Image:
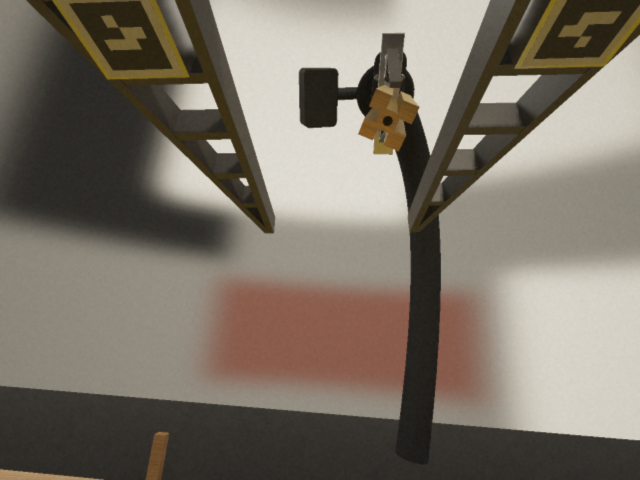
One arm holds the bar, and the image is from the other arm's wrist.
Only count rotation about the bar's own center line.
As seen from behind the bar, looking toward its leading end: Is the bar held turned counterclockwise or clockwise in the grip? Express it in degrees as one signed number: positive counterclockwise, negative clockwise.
20
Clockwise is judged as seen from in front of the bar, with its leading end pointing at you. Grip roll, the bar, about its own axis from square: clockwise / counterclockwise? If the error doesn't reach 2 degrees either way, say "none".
clockwise
